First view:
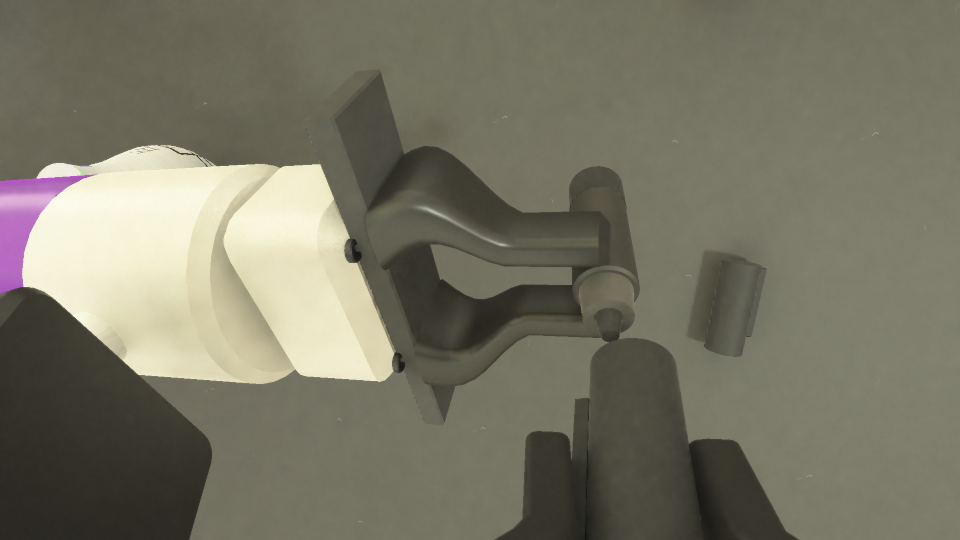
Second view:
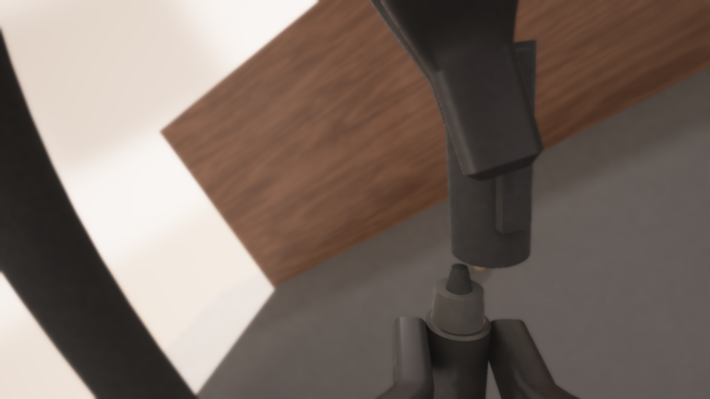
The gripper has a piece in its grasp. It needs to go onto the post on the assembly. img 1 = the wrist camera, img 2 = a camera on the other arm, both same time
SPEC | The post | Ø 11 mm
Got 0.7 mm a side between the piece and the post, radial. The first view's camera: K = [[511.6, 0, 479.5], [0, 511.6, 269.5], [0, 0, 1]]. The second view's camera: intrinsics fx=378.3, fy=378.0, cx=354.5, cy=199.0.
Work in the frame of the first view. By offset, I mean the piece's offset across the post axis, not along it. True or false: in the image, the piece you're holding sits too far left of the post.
False

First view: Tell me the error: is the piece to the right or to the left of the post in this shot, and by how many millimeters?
To the right, 3.3 millimeters

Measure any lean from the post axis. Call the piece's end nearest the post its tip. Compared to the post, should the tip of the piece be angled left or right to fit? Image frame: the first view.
Left.

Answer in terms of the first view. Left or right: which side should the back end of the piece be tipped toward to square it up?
Right

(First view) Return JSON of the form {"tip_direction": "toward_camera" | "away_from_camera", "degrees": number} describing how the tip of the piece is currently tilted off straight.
{"tip_direction": "away_from_camera", "degrees": 5.0}

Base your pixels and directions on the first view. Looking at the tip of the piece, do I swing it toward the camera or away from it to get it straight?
Toward

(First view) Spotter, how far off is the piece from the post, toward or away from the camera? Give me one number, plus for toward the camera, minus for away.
-7.0 mm
